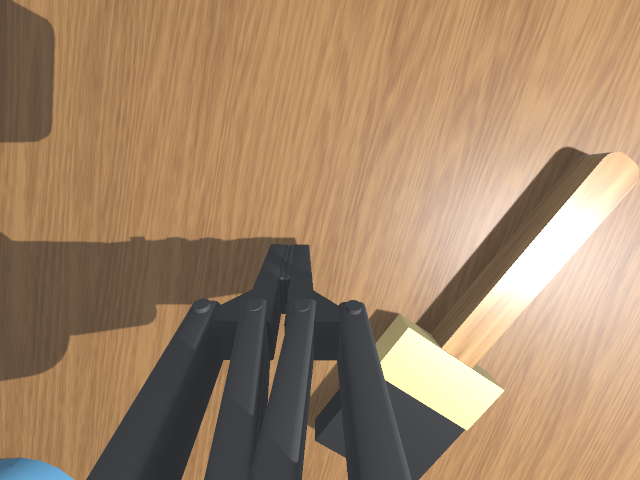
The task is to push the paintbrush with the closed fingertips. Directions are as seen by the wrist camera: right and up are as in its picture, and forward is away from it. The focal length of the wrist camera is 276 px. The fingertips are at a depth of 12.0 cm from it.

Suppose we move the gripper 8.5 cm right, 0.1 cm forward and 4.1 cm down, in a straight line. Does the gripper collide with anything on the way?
Yes.

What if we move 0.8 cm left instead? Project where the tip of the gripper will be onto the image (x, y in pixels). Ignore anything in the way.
(271, 261)
